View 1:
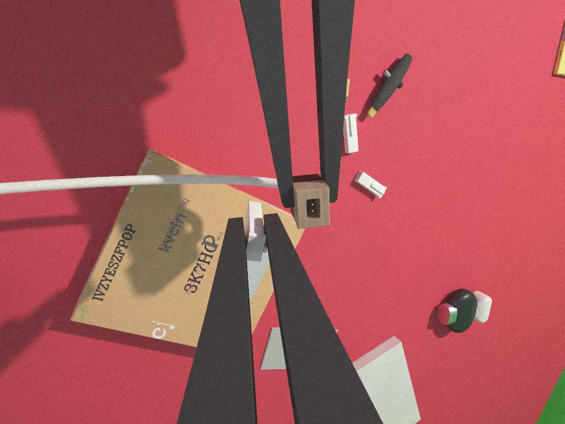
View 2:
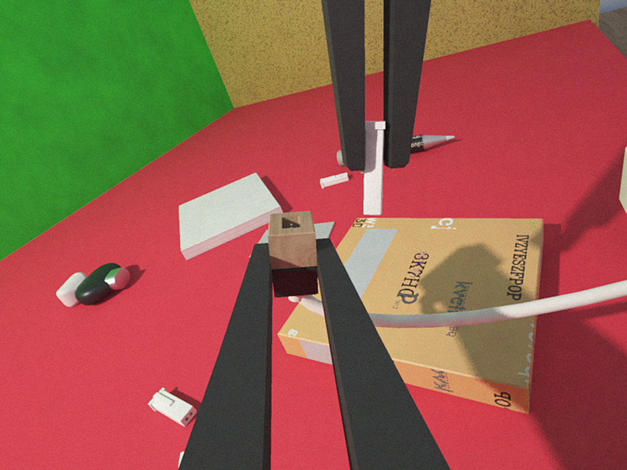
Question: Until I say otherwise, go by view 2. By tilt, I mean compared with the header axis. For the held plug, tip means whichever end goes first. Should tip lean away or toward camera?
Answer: away

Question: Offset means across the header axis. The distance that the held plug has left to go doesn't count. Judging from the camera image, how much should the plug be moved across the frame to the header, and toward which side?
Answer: 26.9 mm toward the left

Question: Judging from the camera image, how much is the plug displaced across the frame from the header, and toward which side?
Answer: 26.9 mm toward the right
